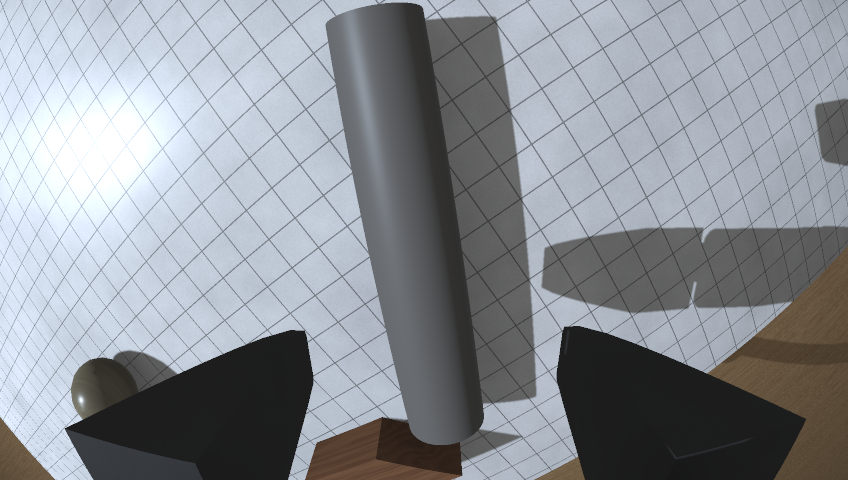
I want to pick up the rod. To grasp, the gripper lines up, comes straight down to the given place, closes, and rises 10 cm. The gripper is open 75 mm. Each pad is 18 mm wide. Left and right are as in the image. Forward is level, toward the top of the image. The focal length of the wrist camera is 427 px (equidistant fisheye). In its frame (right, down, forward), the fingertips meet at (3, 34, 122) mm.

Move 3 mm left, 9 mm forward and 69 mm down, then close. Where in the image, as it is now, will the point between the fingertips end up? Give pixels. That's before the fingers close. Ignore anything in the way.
(426, 252)

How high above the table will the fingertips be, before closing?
13 mm

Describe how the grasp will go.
It's held firmly, and lifts cleanly.
